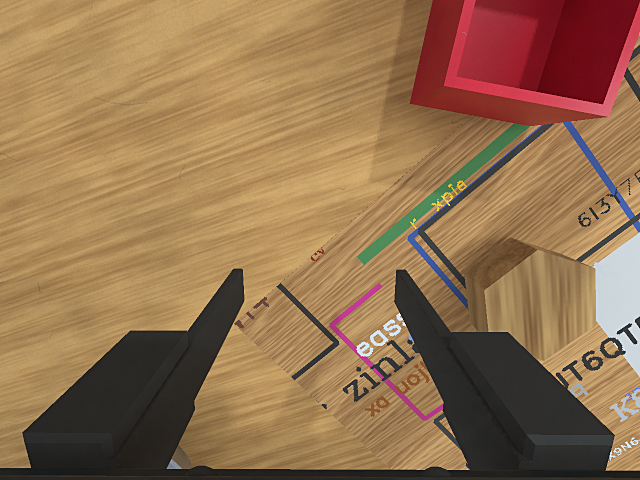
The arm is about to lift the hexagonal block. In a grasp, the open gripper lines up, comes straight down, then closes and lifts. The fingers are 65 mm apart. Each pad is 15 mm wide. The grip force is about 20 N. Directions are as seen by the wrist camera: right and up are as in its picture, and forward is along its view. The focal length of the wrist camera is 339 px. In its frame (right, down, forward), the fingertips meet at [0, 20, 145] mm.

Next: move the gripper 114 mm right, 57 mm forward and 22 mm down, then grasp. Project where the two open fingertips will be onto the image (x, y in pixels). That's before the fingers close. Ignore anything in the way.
[456, 309] and [565, 310]

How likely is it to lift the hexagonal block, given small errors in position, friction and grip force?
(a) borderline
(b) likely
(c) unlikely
c
